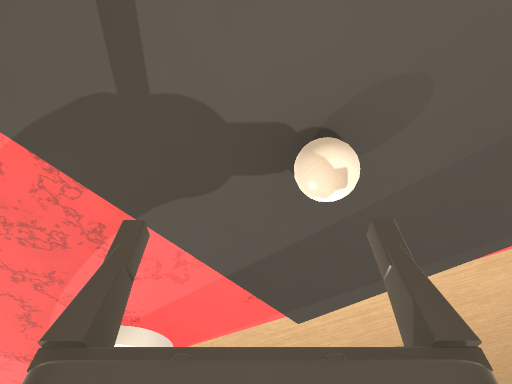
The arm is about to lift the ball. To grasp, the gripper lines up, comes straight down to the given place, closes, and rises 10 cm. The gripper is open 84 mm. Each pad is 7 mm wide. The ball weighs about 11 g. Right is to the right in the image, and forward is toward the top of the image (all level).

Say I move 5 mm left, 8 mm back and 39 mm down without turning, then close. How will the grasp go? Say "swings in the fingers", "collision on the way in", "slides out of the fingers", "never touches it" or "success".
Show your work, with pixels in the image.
Open fingertips: [163, 182] and [332, 181]
Their height above the table: 23 mm
Way in: a finger hits the ball at [337, 190].
Answer: collision on the way in

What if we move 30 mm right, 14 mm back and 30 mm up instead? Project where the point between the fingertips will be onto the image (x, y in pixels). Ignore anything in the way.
[348, 322]

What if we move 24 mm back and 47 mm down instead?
[257, 195]

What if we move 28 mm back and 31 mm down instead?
[257, 221]

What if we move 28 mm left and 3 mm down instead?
[186, 221]
